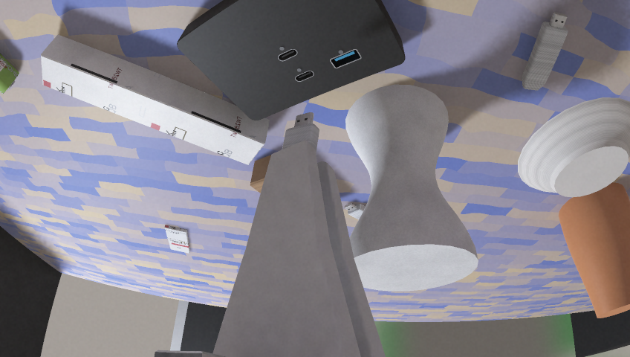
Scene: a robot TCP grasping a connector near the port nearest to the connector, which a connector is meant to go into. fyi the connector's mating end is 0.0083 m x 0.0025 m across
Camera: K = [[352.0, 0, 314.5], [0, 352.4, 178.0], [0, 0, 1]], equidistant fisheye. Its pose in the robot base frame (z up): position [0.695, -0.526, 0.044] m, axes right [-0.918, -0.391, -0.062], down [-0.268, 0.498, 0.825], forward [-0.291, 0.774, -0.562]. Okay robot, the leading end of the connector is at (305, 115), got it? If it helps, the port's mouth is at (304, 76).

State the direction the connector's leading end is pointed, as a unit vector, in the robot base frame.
[0.00, -0.18, -0.98]

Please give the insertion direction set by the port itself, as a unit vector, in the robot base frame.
[0.00, 0.00, -1.00]

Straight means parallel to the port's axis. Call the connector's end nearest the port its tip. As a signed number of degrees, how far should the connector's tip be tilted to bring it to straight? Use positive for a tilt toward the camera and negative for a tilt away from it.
-10°

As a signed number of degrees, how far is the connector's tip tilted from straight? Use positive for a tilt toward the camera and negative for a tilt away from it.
+10°

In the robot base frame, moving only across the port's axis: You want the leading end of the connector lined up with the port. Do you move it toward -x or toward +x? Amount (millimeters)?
+x, 1.7 mm

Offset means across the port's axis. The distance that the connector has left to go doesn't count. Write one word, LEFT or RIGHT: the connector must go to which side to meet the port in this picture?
LEFT

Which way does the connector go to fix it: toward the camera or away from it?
Away from the camera, 2.0 mm.

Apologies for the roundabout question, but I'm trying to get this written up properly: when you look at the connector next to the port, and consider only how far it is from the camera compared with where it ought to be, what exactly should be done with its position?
Move it farther from the camera

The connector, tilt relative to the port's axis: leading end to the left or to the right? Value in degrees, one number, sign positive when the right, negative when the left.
3

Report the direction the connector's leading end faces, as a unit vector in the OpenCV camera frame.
[0.13, -0.90, 0.41]

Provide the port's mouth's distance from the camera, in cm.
16.6 cm

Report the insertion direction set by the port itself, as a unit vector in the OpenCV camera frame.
[0.06, -0.82, 0.56]

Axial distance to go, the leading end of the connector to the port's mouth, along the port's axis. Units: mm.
27.2 mm

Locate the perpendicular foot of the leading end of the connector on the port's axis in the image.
(299, 117)

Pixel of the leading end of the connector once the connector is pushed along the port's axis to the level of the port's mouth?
(309, 73)
